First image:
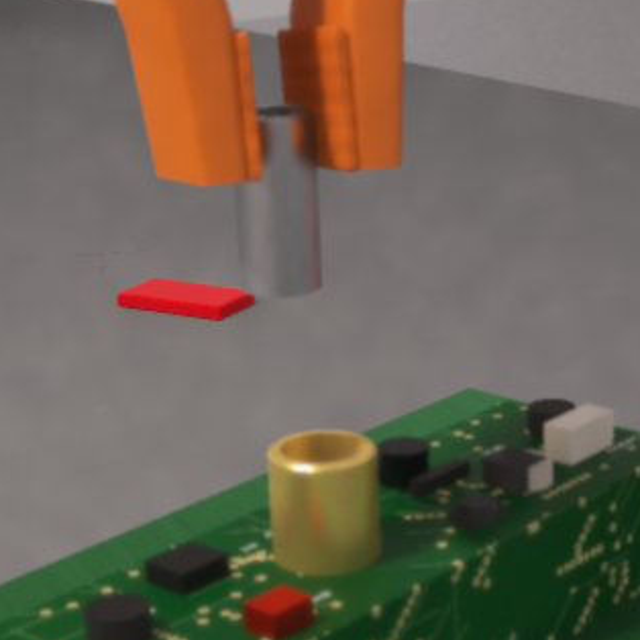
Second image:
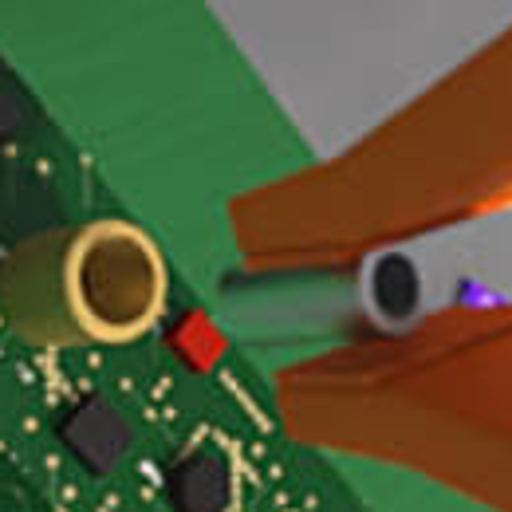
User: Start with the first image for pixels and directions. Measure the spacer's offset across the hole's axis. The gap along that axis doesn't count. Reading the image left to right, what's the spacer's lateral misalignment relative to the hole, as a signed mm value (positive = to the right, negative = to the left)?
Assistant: -4.0 mm

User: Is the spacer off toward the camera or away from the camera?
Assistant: toward the camera

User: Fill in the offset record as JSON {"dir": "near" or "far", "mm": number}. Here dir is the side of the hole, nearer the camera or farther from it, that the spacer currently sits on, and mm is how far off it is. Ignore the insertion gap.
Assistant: {"dir": "near", "mm": 1.7}
